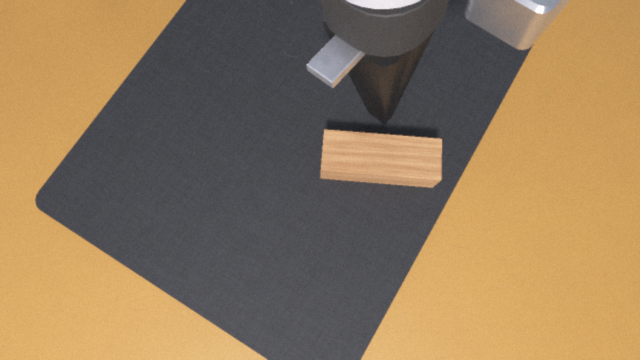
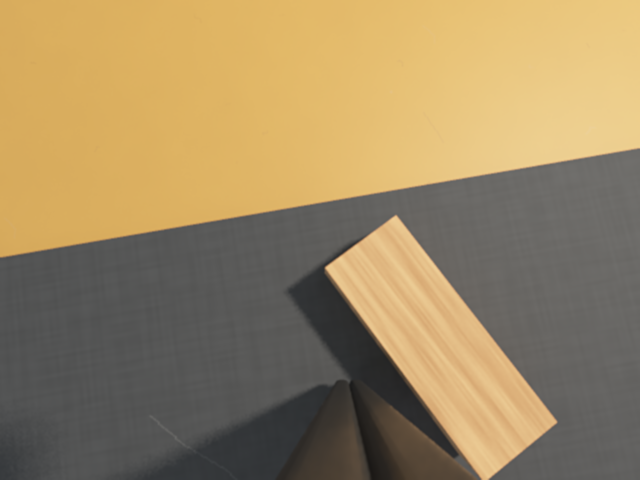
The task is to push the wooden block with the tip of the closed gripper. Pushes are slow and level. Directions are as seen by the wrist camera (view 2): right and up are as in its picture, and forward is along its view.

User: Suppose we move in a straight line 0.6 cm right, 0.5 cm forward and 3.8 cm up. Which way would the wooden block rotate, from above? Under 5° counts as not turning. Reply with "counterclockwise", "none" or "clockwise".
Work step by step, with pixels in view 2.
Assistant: The push goes from (348, 400) to (364, 294).
In view 2, it goes mostly up.
The center of mass is at (429, 339).
The push's line passes left of the center of mass.
Pushing up, left of the center of mass, turns it clockwise.
Answer: clockwise
